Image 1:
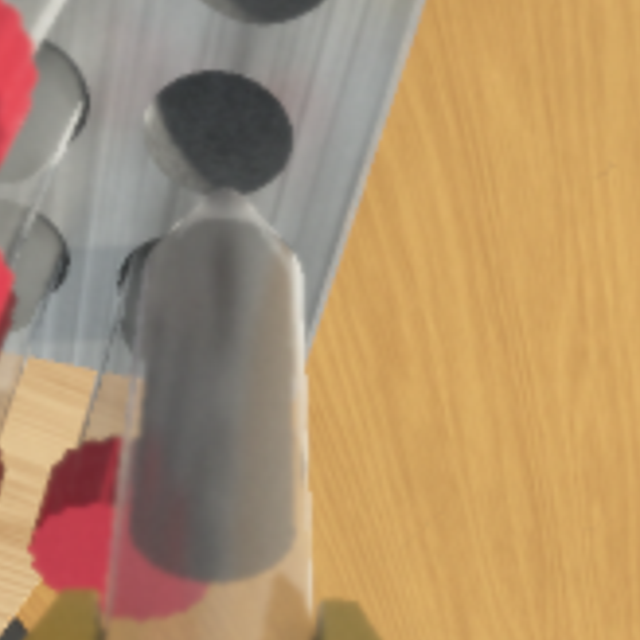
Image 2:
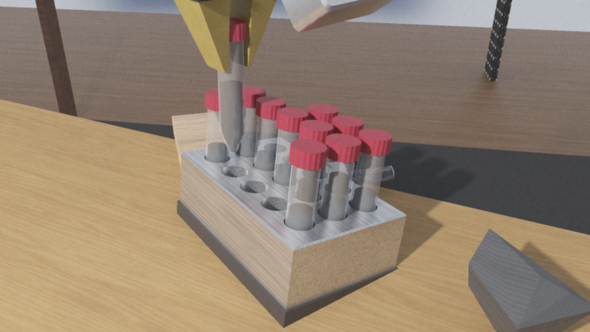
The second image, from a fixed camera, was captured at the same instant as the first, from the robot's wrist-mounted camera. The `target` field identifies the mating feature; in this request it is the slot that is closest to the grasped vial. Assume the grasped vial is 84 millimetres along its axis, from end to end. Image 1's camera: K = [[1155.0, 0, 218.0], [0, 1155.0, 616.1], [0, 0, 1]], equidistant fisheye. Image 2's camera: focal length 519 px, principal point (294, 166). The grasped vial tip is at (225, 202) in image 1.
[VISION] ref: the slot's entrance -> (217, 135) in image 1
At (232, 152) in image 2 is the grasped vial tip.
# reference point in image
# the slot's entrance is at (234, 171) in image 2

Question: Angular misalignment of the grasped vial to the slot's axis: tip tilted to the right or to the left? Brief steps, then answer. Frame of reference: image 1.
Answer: Tip at (225, 202)
50 mm back along its center line: (210, 565)
If it were straight, that would be at (148, 560)
The difference has a component of 62.1 px to the right
At about 12.73 px/mm, that's 62.1 / 12.73 = 4.9 mm
Its rear end leans asin(4.9 / 50) = 6° that way, so its tip points to the left
So: Left
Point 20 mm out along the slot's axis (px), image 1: (193, 230)
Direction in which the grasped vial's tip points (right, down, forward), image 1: [0.03, -0.81, 0.58]
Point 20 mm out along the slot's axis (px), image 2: (236, 143)
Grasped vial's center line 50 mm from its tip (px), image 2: (231, 78)
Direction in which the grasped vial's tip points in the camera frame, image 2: [-0.03, 0.88, 0.47]
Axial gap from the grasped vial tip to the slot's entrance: 14.7 mm
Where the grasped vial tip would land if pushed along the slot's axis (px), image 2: (231, 172)
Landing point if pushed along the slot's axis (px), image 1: (240, 136)
